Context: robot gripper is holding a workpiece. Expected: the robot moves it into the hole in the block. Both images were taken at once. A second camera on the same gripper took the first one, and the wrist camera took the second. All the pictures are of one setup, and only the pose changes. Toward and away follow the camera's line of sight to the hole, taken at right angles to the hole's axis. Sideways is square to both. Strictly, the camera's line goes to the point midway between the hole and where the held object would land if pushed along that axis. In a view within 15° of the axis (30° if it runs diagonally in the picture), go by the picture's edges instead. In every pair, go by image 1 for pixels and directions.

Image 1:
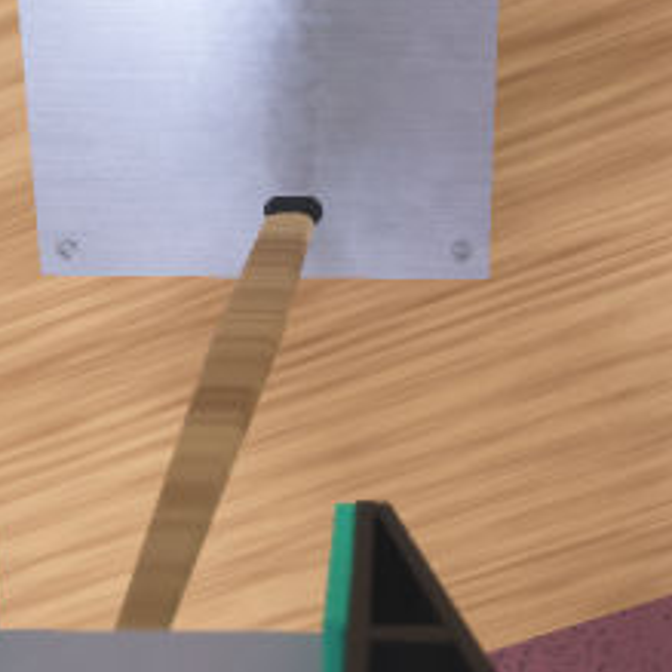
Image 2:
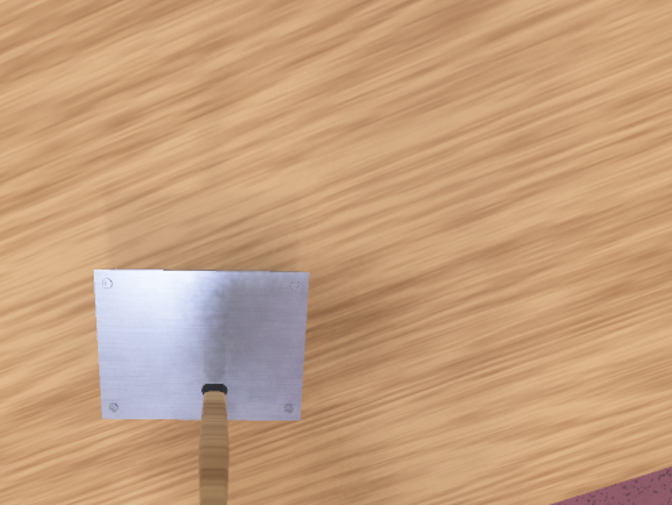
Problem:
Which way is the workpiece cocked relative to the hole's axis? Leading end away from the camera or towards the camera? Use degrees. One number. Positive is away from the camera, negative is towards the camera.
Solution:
0
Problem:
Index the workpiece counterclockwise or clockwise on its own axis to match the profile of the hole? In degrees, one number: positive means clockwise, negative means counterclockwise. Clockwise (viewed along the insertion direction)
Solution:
0
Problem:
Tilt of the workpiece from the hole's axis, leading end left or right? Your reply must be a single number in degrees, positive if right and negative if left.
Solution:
0
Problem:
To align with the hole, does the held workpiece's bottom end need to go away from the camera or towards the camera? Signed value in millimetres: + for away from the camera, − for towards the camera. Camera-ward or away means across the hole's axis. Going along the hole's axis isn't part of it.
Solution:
0
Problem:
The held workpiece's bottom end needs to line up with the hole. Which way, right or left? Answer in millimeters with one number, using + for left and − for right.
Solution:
0

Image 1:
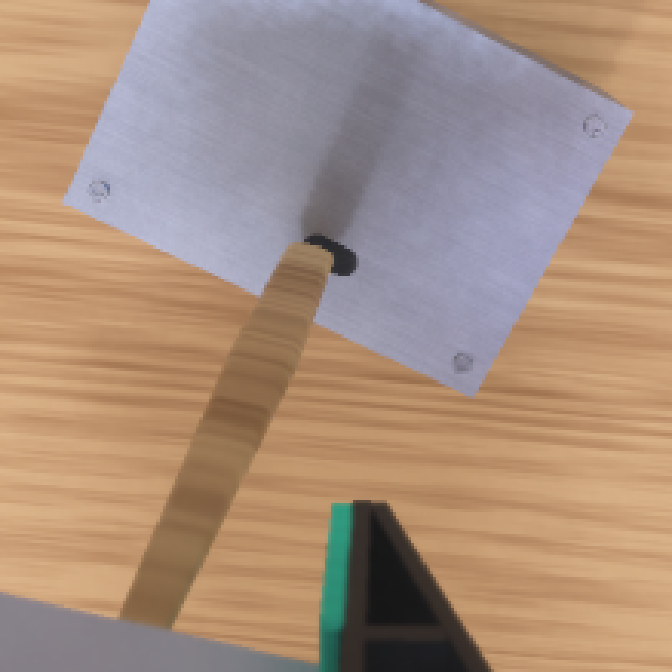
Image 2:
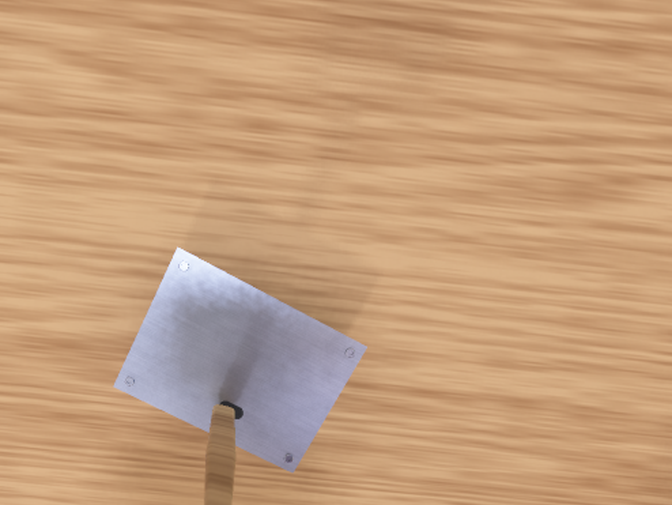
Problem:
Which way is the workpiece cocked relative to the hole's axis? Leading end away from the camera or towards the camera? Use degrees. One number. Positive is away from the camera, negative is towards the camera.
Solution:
2
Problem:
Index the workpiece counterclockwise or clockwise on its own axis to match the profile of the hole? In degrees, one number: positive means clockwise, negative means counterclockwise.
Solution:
14
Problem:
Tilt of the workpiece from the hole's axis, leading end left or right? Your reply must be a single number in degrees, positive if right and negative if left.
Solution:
2
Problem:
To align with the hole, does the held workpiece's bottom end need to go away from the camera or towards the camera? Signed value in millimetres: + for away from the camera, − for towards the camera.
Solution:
1
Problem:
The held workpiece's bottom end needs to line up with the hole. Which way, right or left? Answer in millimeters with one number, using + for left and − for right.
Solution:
-3

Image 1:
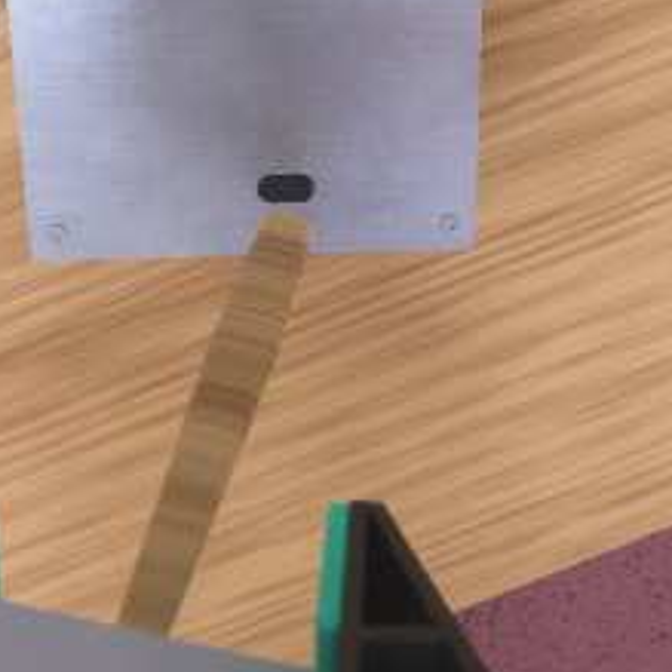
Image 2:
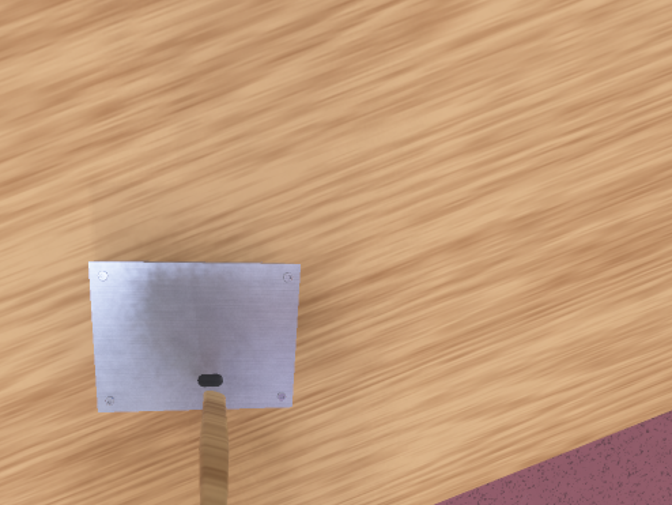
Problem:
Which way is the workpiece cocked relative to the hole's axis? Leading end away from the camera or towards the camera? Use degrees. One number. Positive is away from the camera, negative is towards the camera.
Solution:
1
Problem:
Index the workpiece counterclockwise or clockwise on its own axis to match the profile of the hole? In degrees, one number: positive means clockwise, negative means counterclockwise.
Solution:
-14
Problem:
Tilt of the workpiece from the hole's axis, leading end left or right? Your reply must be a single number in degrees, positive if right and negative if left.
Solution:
7
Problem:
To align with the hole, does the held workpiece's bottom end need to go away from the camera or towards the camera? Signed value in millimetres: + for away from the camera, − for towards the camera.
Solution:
-3
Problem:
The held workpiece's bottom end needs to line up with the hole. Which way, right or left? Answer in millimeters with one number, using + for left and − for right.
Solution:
0

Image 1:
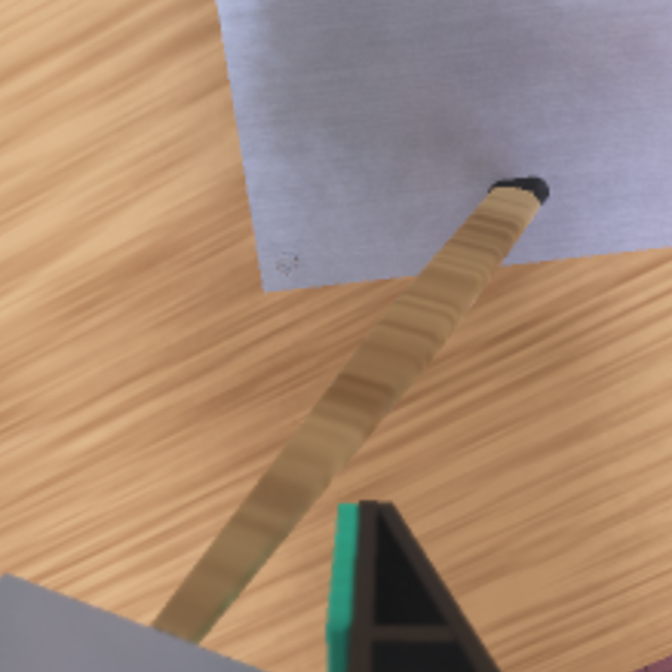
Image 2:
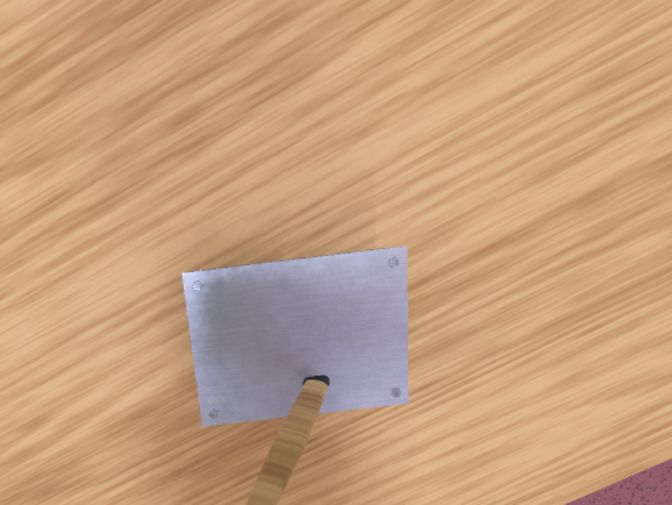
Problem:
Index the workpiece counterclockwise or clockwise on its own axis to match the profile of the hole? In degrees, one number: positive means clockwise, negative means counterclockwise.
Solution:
-16
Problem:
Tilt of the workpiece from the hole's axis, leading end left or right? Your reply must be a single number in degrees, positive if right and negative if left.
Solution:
19
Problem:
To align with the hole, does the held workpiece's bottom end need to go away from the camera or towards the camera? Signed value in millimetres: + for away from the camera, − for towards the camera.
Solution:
1

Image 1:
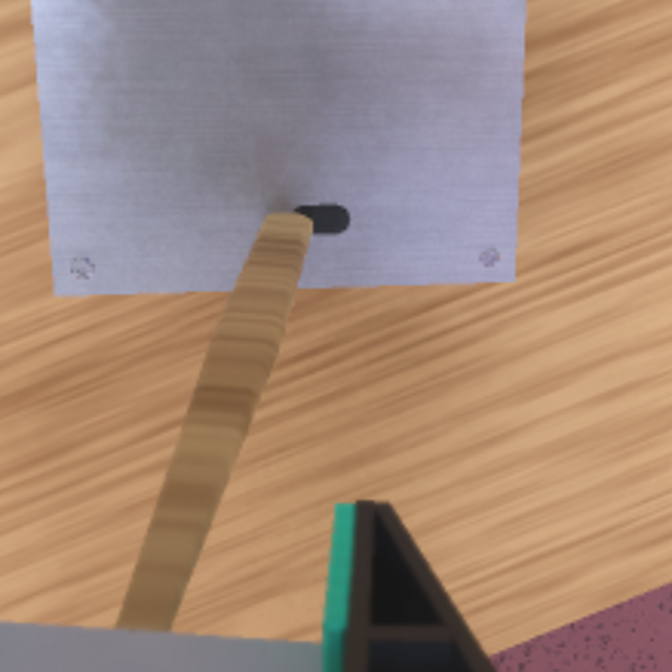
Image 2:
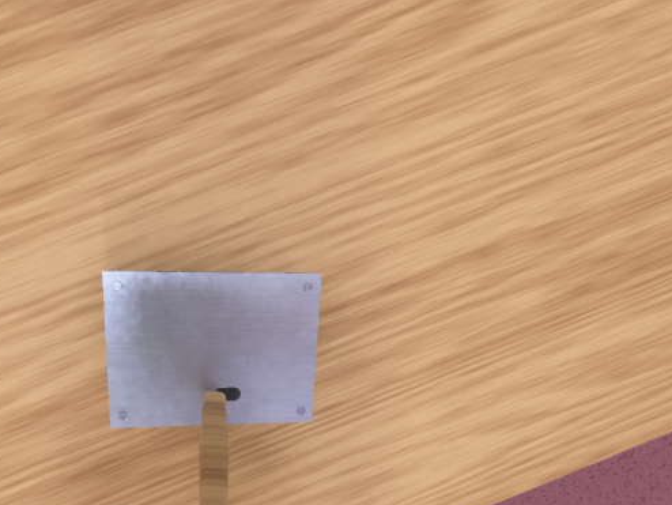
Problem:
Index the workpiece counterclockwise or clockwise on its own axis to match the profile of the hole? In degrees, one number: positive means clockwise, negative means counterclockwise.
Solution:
-4
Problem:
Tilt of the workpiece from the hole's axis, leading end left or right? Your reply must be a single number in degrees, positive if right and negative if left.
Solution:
7
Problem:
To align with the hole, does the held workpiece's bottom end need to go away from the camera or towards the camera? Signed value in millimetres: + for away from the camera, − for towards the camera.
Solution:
1
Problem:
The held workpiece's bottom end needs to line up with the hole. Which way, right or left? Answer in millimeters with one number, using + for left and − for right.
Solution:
-6

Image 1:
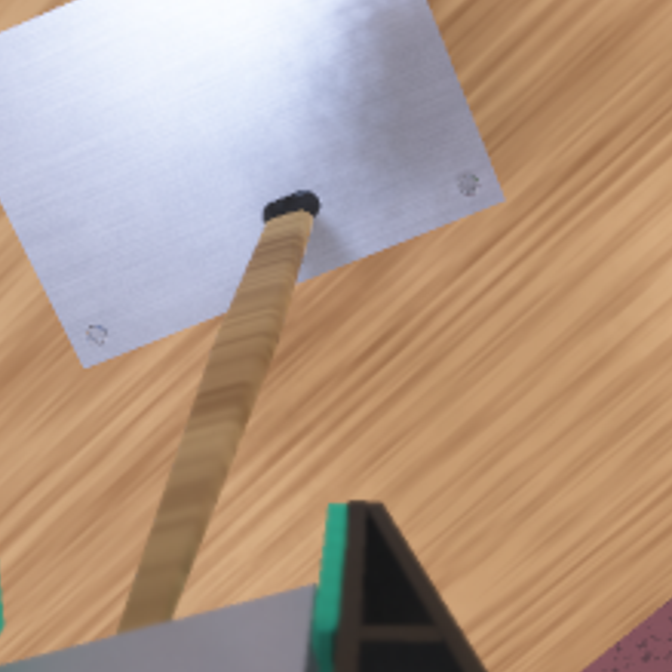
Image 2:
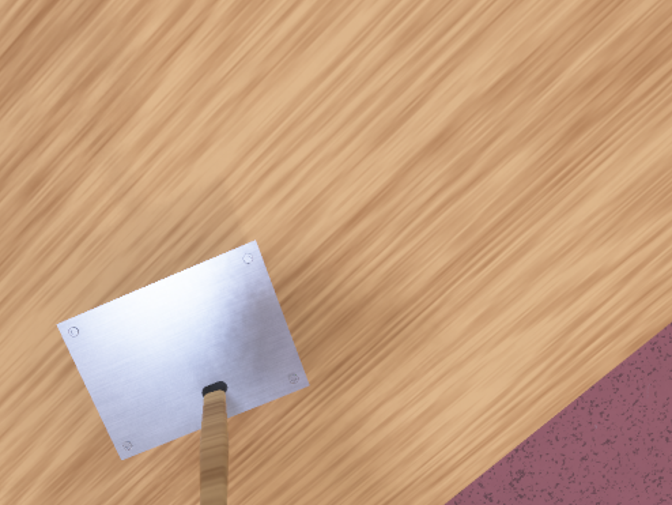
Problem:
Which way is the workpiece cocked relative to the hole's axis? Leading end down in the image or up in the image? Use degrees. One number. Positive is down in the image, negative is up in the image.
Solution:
-4
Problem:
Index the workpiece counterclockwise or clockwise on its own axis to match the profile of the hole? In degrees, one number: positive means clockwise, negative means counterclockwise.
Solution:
-6
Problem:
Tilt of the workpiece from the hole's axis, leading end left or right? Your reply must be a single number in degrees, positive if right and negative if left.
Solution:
0
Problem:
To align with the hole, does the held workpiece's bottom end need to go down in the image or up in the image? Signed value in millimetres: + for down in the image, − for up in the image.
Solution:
-1
